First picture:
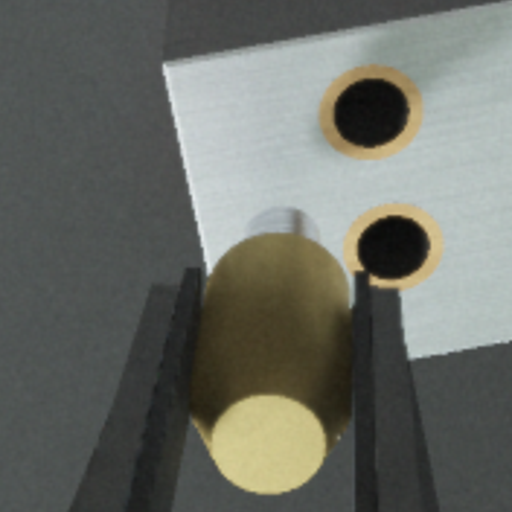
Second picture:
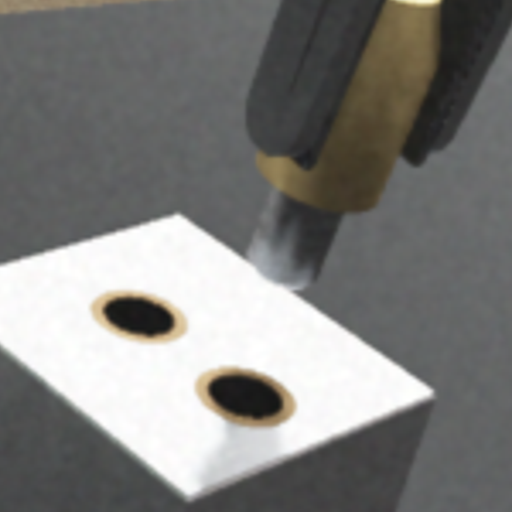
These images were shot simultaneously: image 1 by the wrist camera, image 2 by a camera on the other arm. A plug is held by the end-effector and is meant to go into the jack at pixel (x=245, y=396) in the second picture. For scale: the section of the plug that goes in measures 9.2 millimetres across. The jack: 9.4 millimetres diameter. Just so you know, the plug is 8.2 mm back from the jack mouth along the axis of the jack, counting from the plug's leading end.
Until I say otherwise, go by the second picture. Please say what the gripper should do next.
Tilt the plug's rear end 6 degrees left, pivoting on its tip. Shift the plug 16 mm closer to the camera. Then slide it straight in.
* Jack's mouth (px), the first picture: (371, 113)
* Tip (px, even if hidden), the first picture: (282, 235)
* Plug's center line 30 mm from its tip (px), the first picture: (272, 384)
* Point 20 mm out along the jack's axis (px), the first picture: (392, 195)
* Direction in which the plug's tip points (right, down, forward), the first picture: [0.00, -0.27, 0.96]
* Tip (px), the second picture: (278, 274)
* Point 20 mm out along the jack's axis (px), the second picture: (285, 252)
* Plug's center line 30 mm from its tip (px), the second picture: (366, 57)
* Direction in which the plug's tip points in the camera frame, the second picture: [-0.27, 0.76, 0.59]
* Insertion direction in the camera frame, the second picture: [-0.17, 0.79, 0.60]
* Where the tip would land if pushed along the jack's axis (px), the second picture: (263, 329)
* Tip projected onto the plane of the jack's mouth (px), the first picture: (279, 201)
